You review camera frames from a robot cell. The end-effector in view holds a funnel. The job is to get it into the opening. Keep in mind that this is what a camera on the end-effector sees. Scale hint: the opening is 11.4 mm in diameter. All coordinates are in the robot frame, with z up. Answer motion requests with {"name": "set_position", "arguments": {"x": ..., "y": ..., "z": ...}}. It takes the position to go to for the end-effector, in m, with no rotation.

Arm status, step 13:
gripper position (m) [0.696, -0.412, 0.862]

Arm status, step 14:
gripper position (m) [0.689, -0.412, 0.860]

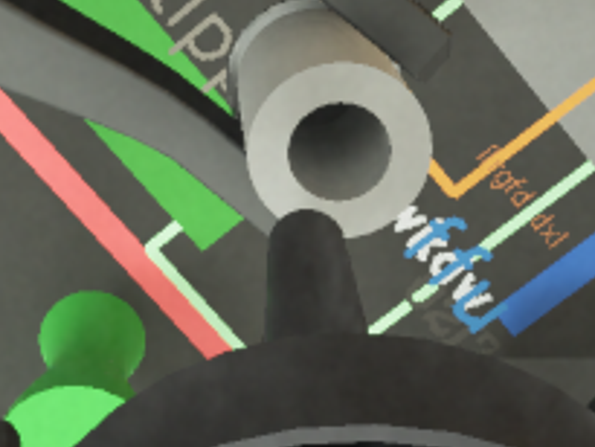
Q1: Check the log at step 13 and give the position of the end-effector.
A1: [0.696, -0.412, 0.862]
